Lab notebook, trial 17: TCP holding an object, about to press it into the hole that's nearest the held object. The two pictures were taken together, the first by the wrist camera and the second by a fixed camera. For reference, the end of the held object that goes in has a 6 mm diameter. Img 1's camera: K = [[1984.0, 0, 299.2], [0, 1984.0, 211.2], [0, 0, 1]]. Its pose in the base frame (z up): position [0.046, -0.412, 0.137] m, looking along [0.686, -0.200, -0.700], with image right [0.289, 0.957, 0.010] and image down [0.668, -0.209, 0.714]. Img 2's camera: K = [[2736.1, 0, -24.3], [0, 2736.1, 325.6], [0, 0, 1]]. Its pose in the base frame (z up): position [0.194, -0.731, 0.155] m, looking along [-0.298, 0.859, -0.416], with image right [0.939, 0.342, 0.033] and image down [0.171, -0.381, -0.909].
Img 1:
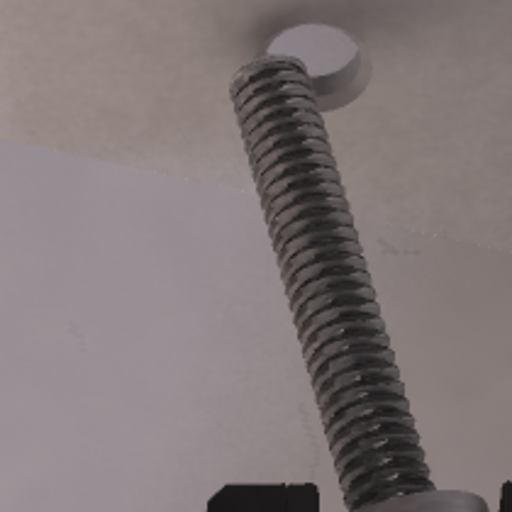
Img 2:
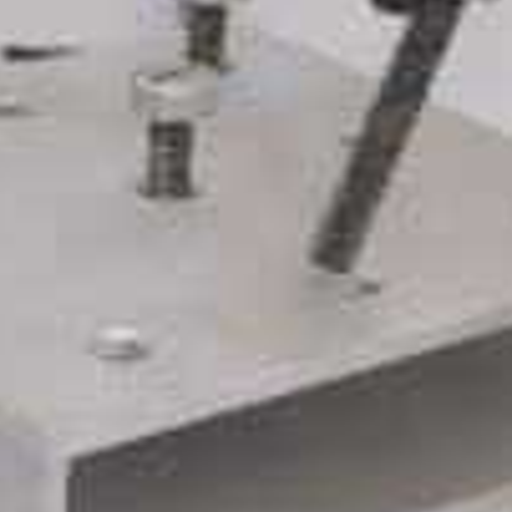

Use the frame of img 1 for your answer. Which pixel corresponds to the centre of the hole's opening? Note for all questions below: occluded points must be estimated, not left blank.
(312, 69)
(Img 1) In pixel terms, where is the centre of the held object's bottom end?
(267, 77)
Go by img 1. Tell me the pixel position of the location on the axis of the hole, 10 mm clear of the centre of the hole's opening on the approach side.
(314, 164)
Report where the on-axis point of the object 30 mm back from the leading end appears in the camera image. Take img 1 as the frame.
(376, 448)
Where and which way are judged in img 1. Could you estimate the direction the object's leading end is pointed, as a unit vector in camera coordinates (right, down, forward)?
[-0.24, -0.83, 0.51]
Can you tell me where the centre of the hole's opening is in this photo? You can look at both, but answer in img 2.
(349, 281)
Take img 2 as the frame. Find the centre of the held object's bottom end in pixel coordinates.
(326, 266)
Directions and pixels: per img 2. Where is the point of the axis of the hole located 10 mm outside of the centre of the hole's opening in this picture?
(357, 201)
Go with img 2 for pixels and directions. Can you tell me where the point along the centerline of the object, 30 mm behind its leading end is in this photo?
(429, 30)
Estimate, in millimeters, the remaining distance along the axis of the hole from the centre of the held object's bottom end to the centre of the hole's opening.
2.5 mm
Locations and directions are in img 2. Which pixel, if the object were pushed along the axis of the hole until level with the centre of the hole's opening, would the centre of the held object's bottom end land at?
(324, 286)
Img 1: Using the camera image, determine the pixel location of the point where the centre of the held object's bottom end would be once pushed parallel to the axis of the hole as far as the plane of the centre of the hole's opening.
(267, 54)
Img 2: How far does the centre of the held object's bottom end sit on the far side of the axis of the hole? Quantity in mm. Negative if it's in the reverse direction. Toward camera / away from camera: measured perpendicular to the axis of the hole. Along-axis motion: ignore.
-2.2
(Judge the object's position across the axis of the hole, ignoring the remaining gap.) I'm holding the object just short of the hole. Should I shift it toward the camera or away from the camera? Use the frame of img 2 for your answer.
I should shift it away from the camera.
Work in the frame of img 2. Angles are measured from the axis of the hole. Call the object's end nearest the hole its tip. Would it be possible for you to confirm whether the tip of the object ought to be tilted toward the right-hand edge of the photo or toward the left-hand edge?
It ought to be tilted toward the right-hand edge.
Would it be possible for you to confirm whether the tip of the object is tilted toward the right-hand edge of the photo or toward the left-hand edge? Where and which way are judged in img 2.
It is tilted toward the left-hand edge.
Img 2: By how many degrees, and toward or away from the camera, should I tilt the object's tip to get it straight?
6.3 degrees, away from the camera.
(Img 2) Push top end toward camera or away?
toward
